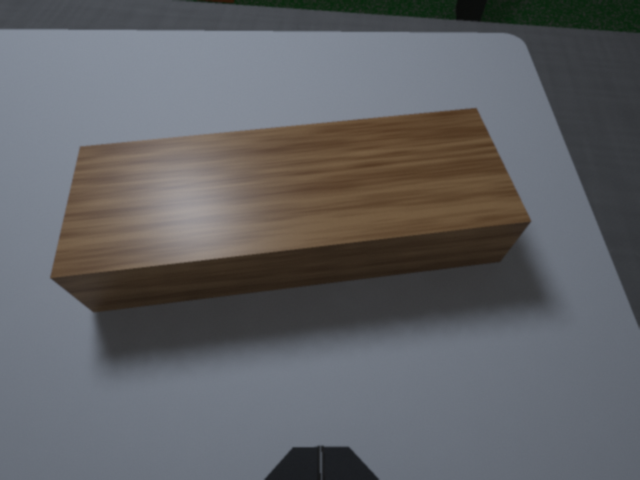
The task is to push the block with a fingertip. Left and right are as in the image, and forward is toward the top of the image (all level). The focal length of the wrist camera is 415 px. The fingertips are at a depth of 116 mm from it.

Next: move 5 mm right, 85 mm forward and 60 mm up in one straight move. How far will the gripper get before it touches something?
All the way

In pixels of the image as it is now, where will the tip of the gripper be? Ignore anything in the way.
[341, 76]

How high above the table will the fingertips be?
71 mm

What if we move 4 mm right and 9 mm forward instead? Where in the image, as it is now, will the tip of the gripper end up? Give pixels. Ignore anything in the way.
[334, 424]
